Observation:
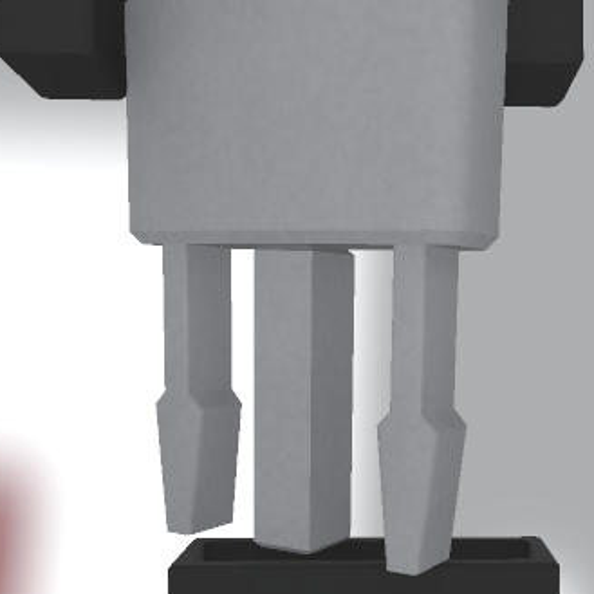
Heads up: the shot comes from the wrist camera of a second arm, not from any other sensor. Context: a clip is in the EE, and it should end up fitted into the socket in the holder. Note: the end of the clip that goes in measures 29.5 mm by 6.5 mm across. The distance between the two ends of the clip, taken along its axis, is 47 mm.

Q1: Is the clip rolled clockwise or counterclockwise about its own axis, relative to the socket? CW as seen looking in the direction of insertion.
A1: clockwise
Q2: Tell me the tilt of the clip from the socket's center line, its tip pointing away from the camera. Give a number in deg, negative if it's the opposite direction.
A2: 1
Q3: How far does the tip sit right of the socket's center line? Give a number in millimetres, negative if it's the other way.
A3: -6
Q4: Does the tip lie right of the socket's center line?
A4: no
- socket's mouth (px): (368, 549)
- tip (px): (303, 543)
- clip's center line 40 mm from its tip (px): (306, 76)
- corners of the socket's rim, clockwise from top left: (205, 541), (528, 539), (540, 559), (188, 561)
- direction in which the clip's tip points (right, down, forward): [-0.03, 0.99, 0.16]
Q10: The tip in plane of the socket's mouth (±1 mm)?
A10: yes
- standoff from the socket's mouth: 1 mm
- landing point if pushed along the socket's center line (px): (303, 549)
